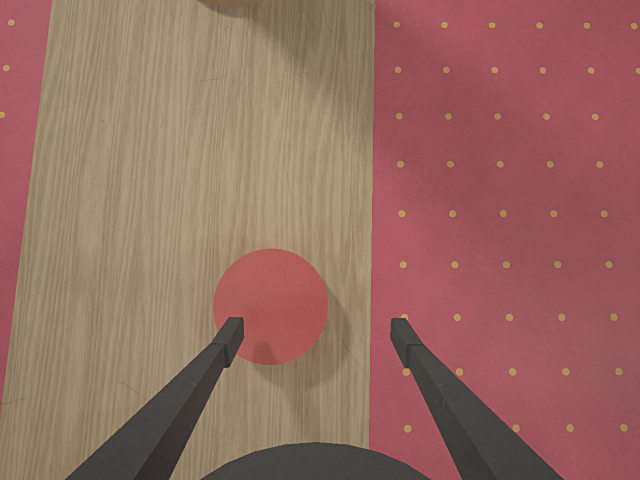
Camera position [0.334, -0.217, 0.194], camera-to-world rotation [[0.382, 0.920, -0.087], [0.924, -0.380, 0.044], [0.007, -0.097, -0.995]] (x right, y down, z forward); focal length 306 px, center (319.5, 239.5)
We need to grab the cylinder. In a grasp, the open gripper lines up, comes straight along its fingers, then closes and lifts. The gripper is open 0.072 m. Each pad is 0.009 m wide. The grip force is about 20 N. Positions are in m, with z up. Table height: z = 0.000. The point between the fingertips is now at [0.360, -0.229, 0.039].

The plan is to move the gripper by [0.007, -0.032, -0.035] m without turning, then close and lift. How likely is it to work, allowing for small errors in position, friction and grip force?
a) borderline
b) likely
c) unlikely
c
